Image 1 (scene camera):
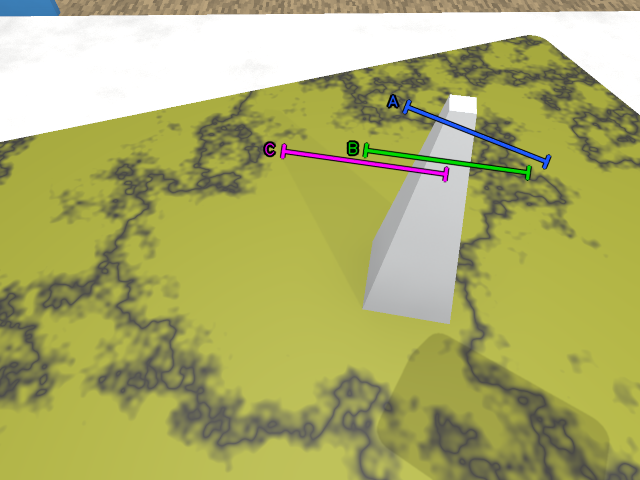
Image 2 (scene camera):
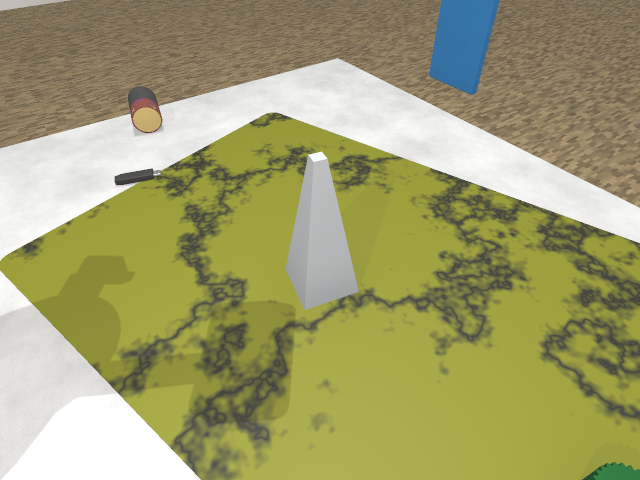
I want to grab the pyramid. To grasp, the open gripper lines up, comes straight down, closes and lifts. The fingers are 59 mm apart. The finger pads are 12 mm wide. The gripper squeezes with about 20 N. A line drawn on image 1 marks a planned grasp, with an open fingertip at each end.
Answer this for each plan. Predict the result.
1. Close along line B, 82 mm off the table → It's held firmly, and lifts cleanly.
